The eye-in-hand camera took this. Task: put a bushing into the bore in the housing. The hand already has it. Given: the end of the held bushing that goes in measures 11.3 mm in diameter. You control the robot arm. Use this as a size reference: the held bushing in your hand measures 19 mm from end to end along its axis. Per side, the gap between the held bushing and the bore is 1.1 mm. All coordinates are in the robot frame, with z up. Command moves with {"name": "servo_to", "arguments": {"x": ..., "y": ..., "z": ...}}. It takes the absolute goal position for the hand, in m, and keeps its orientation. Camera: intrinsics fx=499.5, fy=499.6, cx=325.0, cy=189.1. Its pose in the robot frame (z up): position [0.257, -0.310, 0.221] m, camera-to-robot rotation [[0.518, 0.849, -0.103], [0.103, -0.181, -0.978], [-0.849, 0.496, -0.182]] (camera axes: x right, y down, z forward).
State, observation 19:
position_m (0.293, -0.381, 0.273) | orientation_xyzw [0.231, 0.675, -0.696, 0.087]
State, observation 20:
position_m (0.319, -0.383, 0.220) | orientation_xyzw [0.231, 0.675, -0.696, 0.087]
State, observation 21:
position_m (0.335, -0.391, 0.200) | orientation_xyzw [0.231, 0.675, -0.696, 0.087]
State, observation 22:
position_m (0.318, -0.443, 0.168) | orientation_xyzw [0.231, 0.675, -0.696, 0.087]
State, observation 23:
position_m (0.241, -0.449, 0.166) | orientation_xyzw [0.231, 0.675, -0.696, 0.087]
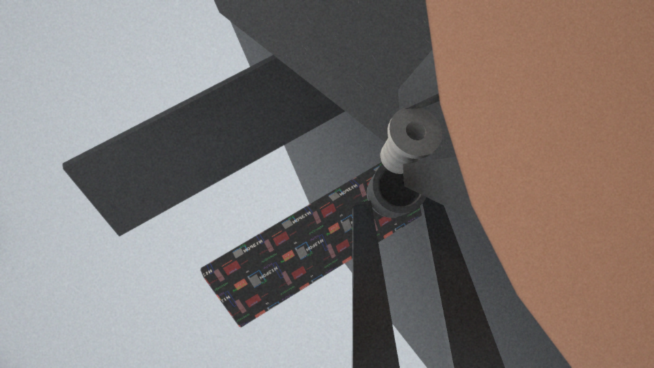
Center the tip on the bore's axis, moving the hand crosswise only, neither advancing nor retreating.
{"name": "servo_to", "arguments": {"x": 0.249, "y": -0.449, "z": 0.169}}
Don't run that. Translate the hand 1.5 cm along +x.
{"name": "servo_to", "arguments": {"x": 0.256, "y": -0.449, "z": 0.166}}
